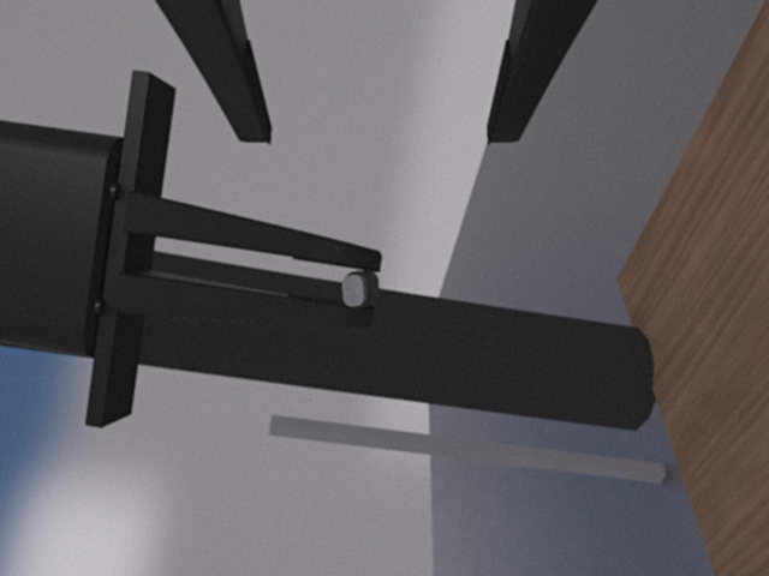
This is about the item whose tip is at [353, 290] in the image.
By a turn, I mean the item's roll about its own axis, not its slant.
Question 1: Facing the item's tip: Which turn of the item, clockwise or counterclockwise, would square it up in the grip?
clockwise
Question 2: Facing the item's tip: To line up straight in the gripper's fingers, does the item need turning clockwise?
yes
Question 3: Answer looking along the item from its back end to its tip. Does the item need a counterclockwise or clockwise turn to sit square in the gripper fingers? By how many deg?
counterclockwise, 12°
